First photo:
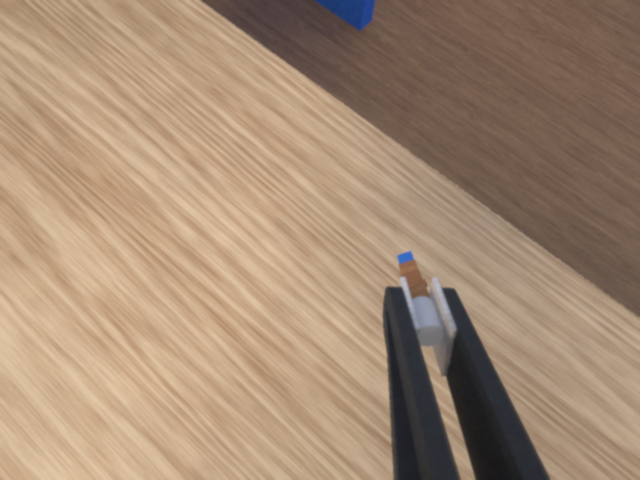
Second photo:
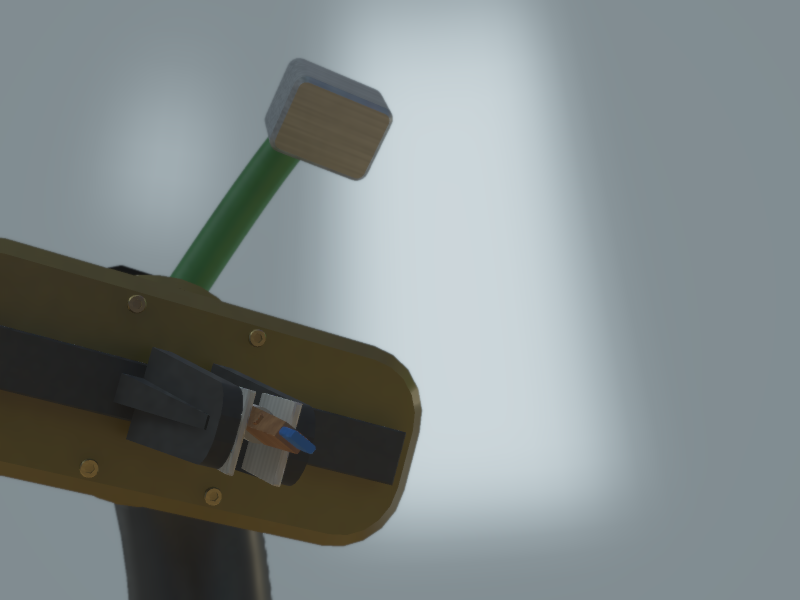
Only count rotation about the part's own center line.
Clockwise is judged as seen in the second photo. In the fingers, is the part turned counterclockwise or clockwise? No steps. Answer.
clockwise
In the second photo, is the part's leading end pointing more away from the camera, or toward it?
toward
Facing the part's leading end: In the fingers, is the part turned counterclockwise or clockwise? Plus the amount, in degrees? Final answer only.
clockwise, 24°
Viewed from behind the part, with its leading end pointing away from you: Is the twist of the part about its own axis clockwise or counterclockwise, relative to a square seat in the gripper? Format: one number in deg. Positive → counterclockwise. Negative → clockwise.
24
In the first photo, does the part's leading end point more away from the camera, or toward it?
away
